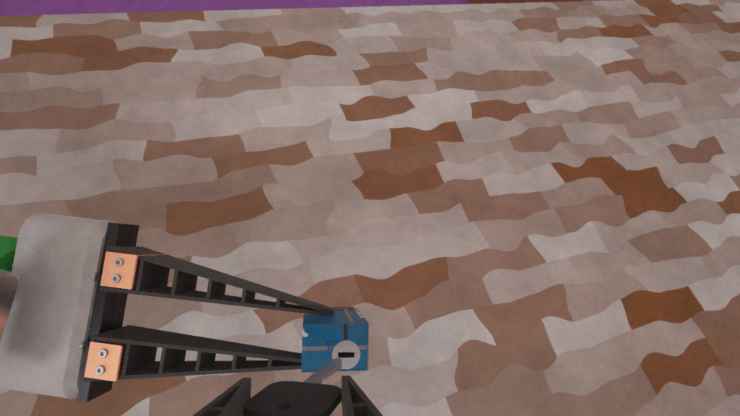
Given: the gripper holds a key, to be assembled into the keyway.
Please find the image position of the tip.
[338, 360]
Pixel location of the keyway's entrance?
[346, 354]
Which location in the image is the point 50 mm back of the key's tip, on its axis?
[289, 406]
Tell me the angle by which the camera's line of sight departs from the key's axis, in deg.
24°
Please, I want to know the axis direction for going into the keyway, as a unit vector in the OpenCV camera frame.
[-0.14, 0.10, 0.99]
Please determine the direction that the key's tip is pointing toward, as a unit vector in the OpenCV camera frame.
[0.23, 0.08, 0.97]
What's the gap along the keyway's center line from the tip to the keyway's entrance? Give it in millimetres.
9 mm
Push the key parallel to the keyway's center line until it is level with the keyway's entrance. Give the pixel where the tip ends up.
[337, 355]
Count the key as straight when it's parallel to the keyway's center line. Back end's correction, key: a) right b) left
a
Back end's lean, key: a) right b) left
b
